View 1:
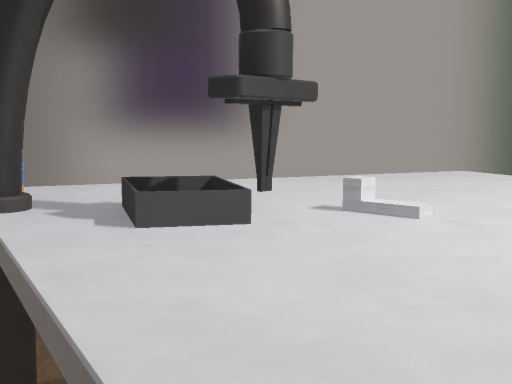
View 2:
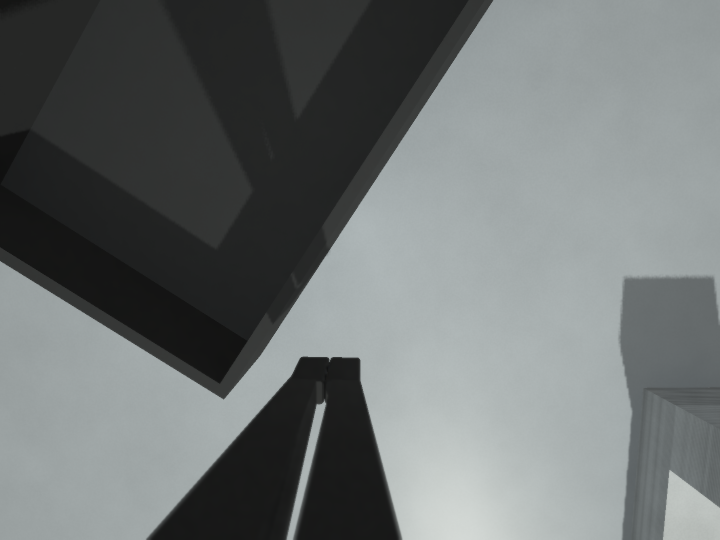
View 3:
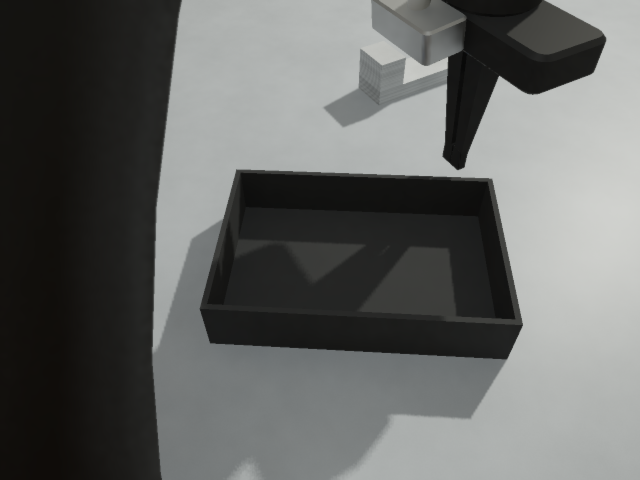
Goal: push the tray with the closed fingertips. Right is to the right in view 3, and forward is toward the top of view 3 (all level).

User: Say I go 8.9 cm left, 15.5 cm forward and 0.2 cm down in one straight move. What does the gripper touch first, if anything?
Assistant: Nothing
